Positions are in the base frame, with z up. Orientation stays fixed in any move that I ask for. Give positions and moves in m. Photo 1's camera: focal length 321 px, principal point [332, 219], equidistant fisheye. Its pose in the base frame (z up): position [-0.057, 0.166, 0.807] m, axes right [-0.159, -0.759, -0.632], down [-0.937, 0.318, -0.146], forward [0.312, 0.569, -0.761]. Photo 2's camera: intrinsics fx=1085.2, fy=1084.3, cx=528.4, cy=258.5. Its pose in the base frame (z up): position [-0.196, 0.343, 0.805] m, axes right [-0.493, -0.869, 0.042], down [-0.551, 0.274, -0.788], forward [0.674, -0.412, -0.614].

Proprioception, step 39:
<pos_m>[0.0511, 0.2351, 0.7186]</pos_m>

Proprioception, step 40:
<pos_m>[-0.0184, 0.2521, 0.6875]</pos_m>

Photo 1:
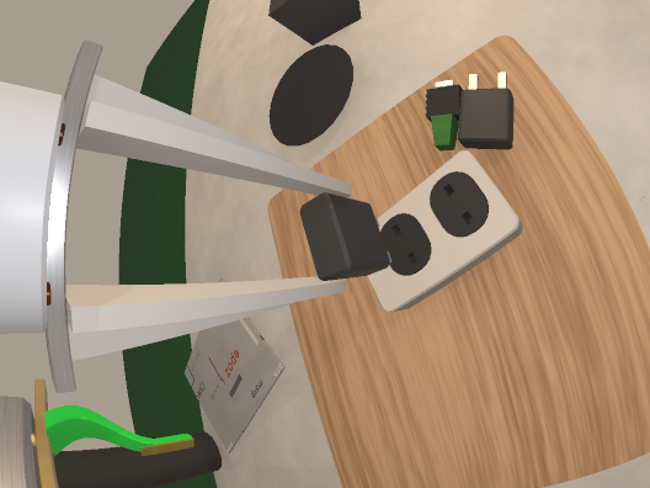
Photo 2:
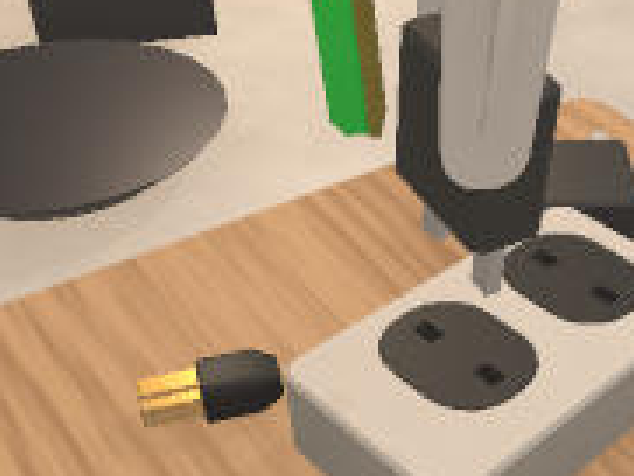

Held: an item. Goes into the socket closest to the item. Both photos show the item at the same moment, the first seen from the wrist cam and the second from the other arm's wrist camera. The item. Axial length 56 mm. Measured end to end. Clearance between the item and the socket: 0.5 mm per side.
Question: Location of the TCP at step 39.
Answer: [0.0511, 0.2351, 0.7186]
